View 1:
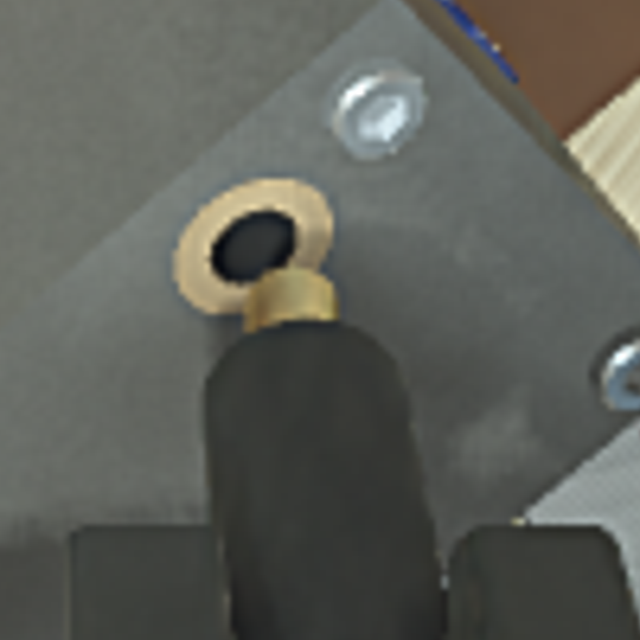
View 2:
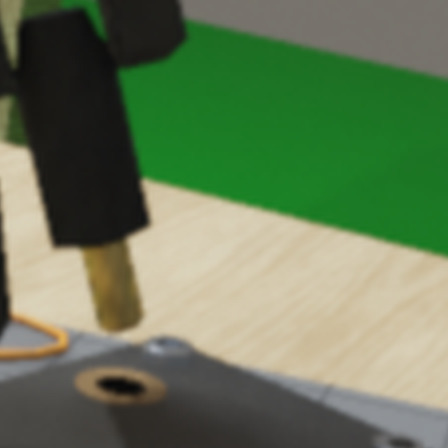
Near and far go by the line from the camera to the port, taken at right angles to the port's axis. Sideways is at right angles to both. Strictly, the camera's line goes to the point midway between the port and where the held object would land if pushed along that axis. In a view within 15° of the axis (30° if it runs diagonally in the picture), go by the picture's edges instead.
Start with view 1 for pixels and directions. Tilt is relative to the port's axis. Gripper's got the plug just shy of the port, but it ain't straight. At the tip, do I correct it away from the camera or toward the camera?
Toward

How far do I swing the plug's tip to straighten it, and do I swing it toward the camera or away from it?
16°, toward the camera

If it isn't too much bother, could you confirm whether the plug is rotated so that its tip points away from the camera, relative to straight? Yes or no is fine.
Yes

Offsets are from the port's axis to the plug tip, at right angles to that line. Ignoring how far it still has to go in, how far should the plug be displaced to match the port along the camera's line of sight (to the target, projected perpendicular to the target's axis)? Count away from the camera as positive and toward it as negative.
+1.2 mm

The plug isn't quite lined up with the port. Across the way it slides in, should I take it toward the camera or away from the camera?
away

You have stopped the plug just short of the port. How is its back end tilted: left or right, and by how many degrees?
Left, 13°

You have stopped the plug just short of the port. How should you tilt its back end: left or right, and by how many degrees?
Right, 13°
